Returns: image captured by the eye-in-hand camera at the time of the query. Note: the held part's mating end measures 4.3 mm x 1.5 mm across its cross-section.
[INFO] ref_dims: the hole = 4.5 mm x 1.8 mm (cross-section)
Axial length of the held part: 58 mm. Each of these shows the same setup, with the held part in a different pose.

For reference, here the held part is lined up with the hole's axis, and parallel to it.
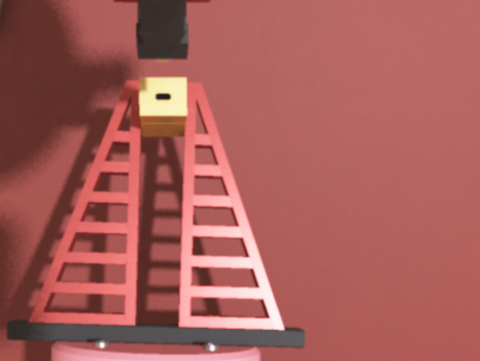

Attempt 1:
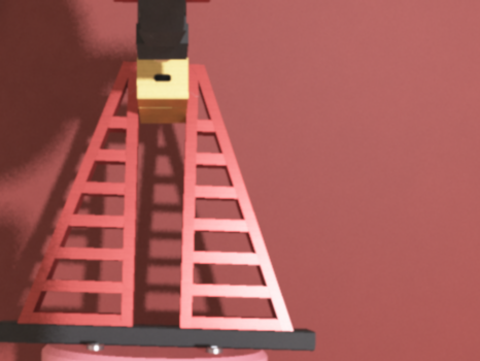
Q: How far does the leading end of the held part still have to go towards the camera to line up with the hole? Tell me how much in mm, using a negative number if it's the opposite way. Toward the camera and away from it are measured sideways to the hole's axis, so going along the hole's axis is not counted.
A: 0
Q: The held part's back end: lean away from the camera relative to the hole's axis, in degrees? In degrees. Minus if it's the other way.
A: 0
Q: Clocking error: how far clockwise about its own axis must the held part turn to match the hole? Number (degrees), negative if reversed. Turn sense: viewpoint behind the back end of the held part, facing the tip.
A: 0
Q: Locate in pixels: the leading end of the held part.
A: [162, 60]

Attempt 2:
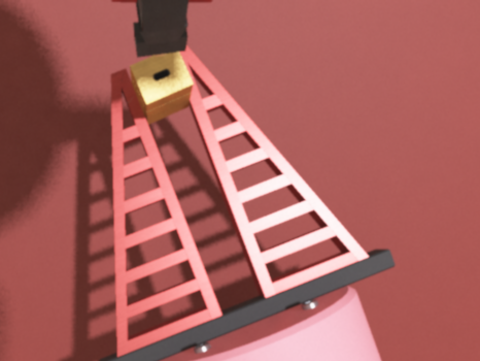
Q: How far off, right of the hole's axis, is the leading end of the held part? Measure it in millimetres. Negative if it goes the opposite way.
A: -1
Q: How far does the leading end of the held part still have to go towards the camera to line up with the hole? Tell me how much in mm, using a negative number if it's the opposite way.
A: 1
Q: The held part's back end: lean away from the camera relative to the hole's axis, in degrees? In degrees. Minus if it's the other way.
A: 0
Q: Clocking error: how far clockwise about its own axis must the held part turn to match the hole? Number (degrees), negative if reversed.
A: -16
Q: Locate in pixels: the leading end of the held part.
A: [159, 54]

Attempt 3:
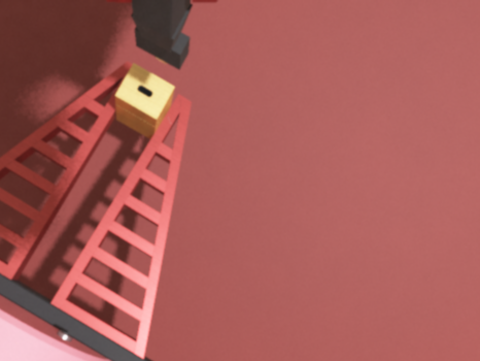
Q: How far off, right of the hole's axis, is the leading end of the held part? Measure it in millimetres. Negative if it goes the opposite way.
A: 4
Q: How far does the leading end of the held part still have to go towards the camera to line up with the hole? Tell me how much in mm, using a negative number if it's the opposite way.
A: -1
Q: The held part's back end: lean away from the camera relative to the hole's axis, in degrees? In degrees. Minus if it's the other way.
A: -1
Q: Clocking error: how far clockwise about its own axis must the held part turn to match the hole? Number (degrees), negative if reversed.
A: 1
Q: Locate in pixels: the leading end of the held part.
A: [162, 60]

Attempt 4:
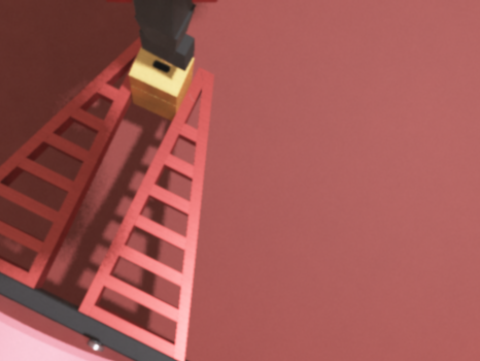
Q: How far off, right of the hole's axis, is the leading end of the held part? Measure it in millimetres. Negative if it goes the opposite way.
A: 2
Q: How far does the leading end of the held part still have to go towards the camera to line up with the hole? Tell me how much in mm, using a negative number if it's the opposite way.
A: -2
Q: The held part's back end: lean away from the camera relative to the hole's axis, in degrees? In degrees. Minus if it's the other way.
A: 1
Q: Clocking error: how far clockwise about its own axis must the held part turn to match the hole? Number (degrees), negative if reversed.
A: -4
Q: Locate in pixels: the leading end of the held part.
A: [168, 63]
